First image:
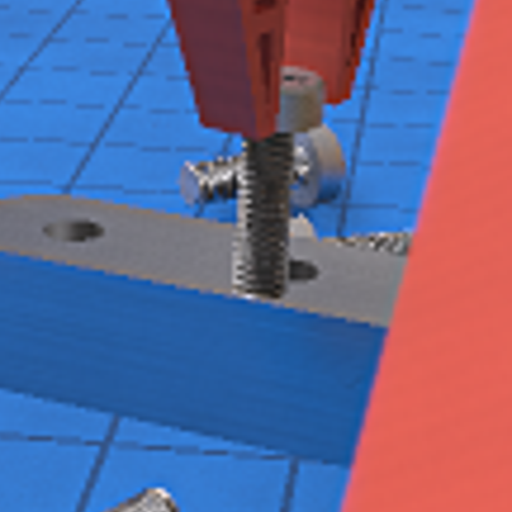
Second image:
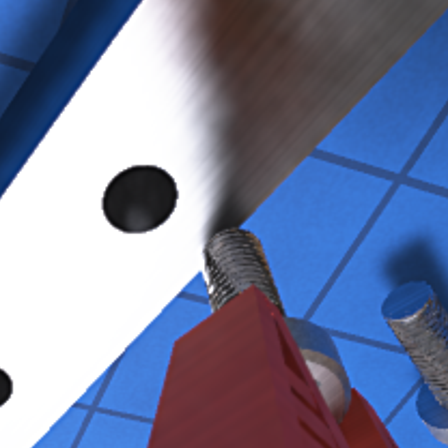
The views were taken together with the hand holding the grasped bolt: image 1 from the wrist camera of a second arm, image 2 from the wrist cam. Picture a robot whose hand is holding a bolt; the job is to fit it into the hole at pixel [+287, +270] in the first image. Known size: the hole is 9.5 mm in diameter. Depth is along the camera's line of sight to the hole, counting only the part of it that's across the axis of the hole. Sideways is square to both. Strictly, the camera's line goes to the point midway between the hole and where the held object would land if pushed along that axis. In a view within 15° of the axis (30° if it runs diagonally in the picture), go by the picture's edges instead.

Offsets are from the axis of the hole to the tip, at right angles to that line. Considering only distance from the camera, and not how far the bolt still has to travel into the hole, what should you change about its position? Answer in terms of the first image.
Move it farther from the camera
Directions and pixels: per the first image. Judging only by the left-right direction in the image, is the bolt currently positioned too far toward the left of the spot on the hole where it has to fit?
Yes
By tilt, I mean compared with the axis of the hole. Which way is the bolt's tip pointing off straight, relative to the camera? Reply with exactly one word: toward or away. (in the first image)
toward
